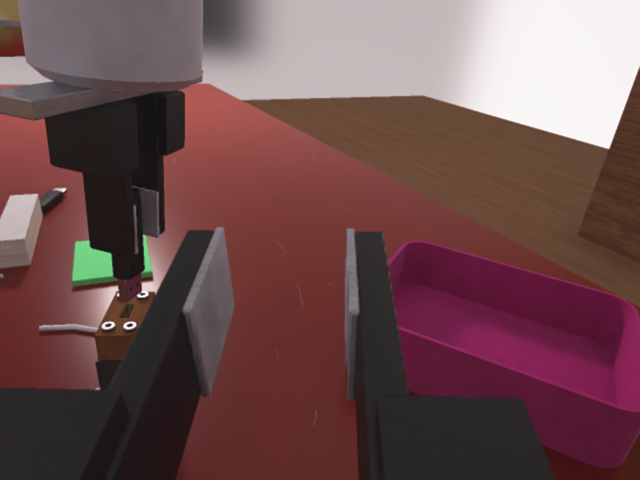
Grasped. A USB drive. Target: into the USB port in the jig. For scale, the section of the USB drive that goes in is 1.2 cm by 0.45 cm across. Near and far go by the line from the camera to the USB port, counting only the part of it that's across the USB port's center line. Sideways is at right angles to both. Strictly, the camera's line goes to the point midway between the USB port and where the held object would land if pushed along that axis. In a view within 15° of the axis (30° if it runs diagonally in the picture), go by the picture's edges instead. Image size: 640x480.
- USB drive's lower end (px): (130, 296)
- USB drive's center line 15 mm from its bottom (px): (129, 267)
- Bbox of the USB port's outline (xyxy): [118, 303, 134, 318]
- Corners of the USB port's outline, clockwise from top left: (125, 303), (134, 303), (128, 318), (118, 318)
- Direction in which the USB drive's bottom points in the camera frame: [-0.08, 0.94, 0.34]
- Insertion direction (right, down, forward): [-0.08, 0.89, 0.45]
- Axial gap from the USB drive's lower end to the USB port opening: 16 mm
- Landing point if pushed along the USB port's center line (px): (134, 323)
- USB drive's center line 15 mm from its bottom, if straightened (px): (127, 269)
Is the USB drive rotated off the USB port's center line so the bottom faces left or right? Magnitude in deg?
Left, 3 degrees
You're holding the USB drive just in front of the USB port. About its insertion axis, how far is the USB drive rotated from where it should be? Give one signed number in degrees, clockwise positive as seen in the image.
+20°
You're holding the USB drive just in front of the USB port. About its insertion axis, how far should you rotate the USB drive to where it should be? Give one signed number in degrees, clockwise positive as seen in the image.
-20°
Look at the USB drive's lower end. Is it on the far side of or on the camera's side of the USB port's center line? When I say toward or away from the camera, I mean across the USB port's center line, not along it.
Camera's side
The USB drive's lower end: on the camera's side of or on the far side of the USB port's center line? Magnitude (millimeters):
Camera's side, 11 mm
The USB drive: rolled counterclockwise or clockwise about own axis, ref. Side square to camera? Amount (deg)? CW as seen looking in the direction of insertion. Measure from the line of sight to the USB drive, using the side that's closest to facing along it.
Clockwise, 36 degrees
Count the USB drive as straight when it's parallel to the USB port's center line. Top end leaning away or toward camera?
away
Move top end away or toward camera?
toward
